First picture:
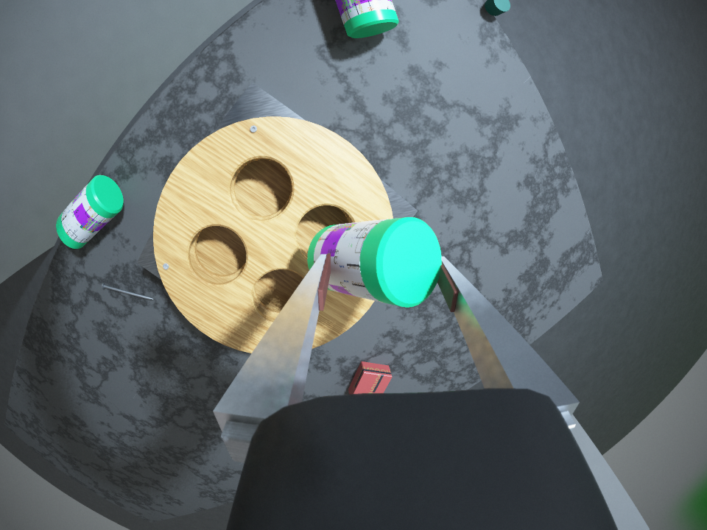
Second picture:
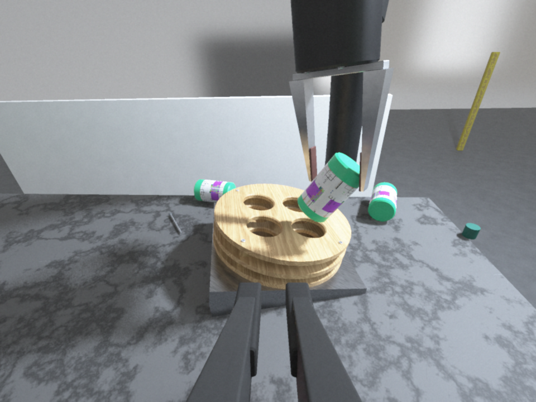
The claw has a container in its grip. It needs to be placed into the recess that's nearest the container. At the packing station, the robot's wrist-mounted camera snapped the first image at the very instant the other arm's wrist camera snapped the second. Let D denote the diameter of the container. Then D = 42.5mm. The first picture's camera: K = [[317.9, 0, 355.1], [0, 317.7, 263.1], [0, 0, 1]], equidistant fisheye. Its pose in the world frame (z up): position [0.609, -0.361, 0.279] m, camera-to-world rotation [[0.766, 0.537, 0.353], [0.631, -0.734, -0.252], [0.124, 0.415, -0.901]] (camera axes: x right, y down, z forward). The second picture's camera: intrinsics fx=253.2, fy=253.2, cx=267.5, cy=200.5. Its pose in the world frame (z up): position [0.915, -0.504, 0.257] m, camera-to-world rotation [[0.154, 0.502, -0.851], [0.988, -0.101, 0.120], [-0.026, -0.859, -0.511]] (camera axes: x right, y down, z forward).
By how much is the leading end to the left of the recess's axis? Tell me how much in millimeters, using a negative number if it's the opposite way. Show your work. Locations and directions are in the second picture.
Leading end at x=310, y=210, recess at x=308, y=226
Gap along the axis ≈ 29.0 mm
Pushed straight in, it lands at x=305, y=229
Its miss has a component of 2.1 px left
Scale that way ≈ 0.8 px/mm
Offset = 2.1 / 0.8 = 2.6 mm
So: 2.6
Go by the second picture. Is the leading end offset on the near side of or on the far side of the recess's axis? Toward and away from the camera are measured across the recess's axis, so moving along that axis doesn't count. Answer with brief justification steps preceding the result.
The second picture: leading end at x=310, y=210, recess at x=308, y=226
The first picture: leading end at x=335, y=257, recess at x=326, y=235
Let g be the gap along the axis, d the offset away from the second picture's camera, and s the offset to the right in the second picture
s ≈ -2.6 mm
In the second picture it looks 20.0 mm out along the axis: 0.84 g + 0.54 d = 20.0
In the first picture it looks 14.9 mm out along the axis: 0.24 g - 0.96 d + 0.13 s = 14.9
Solving: g = 29.3 mm, d = -8.5 mm
So: near side
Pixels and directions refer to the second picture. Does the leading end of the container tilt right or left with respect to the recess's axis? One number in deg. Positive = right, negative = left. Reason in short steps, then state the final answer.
Leading end at x=310, y=210
50 mm back along its center line: x=338, y=179
If it were straight, that would be at x=321, y=171
The difference has a component of 18.8 px right
At about 0.92 px/mm, that's 18.8 / 0.92 = 20.4 mm
Its rear end leans asin(20.4 / 50) = 24° that way, so its leading end points left
So: -24
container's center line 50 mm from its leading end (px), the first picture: x=384, y=260
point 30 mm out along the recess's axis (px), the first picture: x=333, y=245
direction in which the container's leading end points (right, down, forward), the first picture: [-0.56, -0.05, 0.83]
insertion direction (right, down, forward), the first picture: [-0.23, -0.28, 0.93]
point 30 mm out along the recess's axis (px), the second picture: x=314, y=206
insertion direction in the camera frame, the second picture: [-0.15, 0.86, 0.48]
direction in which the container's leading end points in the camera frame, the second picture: [-0.52, 0.69, 0.50]
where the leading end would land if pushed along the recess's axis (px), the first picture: x=328, y=247
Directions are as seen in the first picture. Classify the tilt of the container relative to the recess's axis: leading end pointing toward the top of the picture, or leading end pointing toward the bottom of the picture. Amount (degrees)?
down, 11°
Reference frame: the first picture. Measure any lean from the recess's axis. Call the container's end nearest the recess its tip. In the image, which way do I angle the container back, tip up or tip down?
Tip up
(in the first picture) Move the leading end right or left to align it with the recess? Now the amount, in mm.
left, 1.5 mm
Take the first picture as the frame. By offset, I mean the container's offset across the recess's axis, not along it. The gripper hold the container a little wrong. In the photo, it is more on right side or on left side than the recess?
Right side
